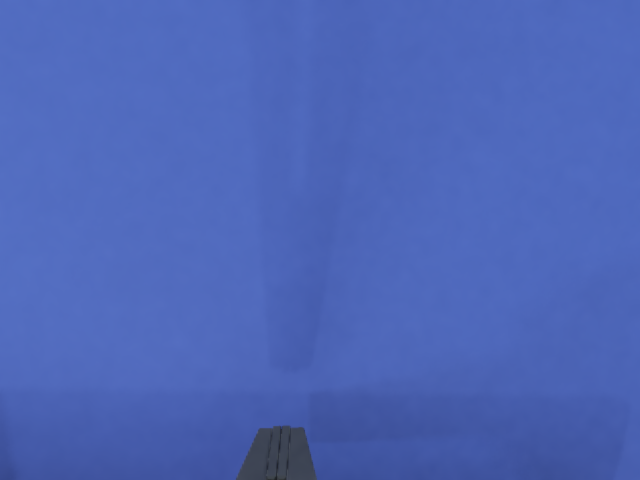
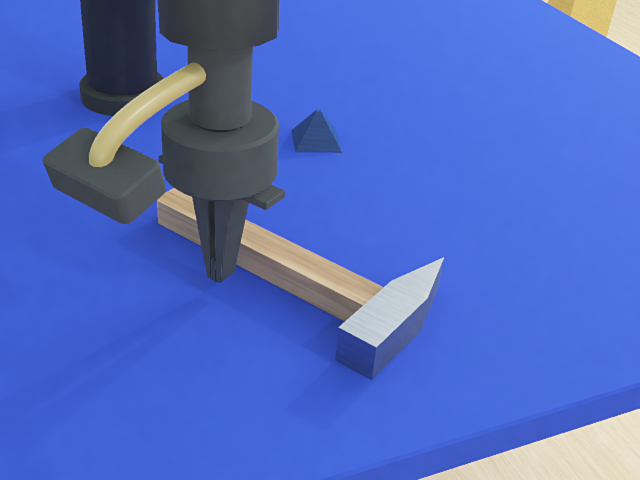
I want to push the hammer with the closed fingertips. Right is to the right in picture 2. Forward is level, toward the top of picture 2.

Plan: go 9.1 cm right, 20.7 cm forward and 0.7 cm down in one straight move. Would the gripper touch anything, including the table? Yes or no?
Yes
